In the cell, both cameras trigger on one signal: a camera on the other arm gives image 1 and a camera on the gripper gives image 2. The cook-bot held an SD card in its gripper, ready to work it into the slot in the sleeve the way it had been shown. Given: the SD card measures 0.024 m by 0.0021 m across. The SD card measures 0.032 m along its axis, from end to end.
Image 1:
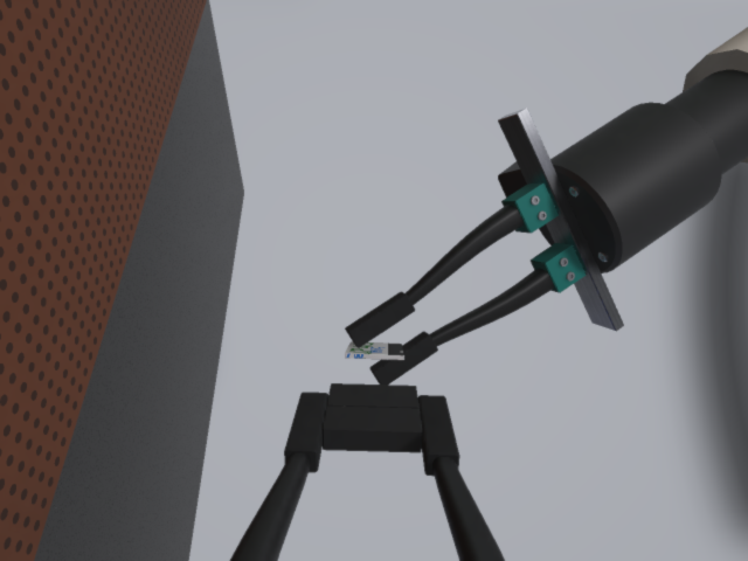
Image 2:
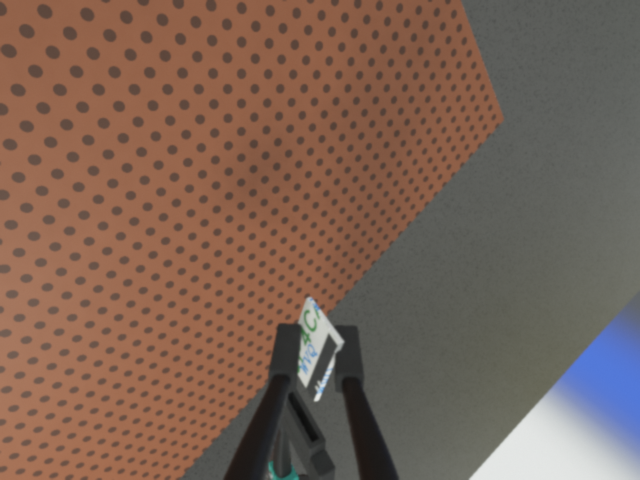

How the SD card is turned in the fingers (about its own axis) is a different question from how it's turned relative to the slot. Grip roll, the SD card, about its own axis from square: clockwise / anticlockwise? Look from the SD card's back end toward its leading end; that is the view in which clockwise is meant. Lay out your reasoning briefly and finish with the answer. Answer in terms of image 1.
Across its leading end, its midline runs from [344, 355] to [403, 357]
Square in the fingers, that would run from [348, 371] to [399, 342]
So it's rolled about 32° anticlockwise
Answer: anticlockwise
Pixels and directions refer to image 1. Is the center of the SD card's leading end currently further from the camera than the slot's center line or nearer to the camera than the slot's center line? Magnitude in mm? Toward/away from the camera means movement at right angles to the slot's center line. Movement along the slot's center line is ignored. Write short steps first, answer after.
Image 1: leading end at [374, 356], slot at [373, 394]
Image 2: leading end at [301, 376], slot at [301, 415]
Let g be the gap along the axis, d the offset away from image 1's camera, and s the offset to the right in image 1
s ≈ 0.0 mm
In image 1 it looks 14.9 mm out along the axis: 0.51 g - 0.86 d = 14.9
In image 2 it looks 14.5 mm out along the axis: 0.5 g + 0.4 d - 0.77 s = 14.5
Solving: g = 29.1 mm, d = -0.1 mm
Answer: 0.1 mm nearer
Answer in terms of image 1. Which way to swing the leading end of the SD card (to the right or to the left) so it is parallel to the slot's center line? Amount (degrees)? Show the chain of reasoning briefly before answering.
Leading end at [374, 356]
30 mm back along its center line: [375, 345]
If it were straight, that would be at [374, 327]
The difference has a component of 1.4 px to the right
At about 2.15 px/mm, that's 1.4 / 2.15 = 0.7 mm
Its back end leans asin(0.7 / 30) = 1° that way, so its leading end points to the left
Answer: 1° right
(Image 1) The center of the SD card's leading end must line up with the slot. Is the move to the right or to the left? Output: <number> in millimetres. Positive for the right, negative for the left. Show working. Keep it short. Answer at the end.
Leading end at [374, 356], slot at [373, 394]
Gap along the axis ≈ 29.0 mm
Pushed straight in, it lands at [373, 394]
Its miss has a component of 0.0 px to the right
Scale that way ≈ 2.86 px/mm
Offset = 0.0 / 2.86 = 0.0 mm
Answer: 0.0
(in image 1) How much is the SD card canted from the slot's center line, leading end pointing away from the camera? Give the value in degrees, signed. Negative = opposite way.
-16
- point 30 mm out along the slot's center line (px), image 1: [374, 355]
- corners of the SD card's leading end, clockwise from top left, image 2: [286, 355], [290, 354], [318, 400], [313, 401]
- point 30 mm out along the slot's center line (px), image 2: [301, 375]
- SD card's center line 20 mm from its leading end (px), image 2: [315, 341]
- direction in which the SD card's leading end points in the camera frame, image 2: [-0.28, 0.83, 0.47]
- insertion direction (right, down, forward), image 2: [-0.02, 0.80, 0.60]
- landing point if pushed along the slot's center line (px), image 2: [301, 415]
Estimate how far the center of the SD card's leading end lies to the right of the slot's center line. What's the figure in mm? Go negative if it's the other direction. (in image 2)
-0.1
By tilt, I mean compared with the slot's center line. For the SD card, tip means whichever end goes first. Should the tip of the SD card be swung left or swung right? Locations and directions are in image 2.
It should be swung right.
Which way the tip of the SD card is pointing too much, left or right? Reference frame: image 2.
It points too much to the left.
